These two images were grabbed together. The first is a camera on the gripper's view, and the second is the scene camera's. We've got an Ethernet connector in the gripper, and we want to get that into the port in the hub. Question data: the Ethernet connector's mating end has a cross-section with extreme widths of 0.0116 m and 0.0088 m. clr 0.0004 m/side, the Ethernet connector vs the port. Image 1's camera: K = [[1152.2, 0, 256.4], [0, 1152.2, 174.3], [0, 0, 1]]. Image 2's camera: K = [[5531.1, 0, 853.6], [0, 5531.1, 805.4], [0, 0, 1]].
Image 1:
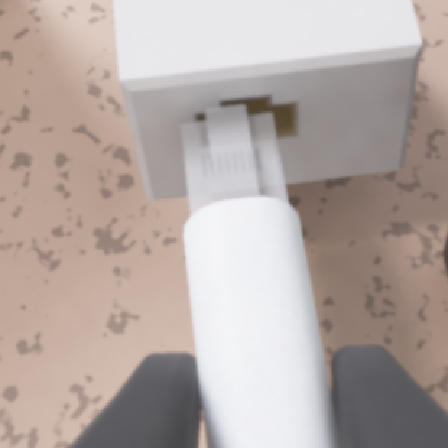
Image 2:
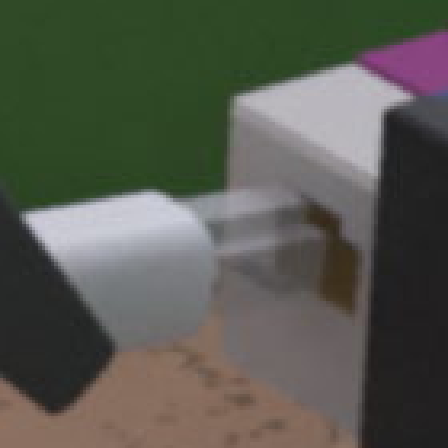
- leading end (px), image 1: (227, 133)
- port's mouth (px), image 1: (247, 125)
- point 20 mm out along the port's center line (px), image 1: (267, 262)
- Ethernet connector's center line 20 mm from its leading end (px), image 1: (246, 265)
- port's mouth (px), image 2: (317, 261)
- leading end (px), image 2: (286, 244)
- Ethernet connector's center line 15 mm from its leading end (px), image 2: (170, 266)
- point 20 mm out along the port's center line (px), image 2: (159, 310)
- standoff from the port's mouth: 2 mm
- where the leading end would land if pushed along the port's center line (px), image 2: (300, 240)
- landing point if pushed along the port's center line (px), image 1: (226, 122)

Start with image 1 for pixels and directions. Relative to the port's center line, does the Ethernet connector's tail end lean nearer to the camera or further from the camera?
nearer

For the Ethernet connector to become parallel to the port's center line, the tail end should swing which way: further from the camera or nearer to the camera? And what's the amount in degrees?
6 degrees further

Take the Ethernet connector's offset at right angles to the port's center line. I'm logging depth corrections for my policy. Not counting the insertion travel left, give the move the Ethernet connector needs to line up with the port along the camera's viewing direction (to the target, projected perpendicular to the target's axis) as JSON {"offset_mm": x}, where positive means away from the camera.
{"offset_mm": 1}

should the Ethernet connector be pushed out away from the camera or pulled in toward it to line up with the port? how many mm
pushed out away from the camera, 1 mm
